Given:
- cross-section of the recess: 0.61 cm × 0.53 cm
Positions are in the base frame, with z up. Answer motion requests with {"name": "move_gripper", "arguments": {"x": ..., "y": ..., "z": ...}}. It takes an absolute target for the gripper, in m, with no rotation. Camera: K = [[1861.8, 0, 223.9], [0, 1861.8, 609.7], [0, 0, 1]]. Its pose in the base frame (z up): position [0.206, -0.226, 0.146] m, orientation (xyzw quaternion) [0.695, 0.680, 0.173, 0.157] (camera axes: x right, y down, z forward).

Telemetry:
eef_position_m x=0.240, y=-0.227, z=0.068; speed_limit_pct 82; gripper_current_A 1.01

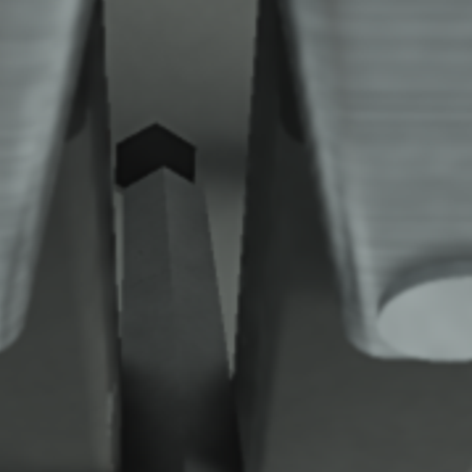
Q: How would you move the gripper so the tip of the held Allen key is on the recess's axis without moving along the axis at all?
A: {"name": "move_gripper", "arguments": {"x": 0.240, "y": -0.228, "z": 0.068}}
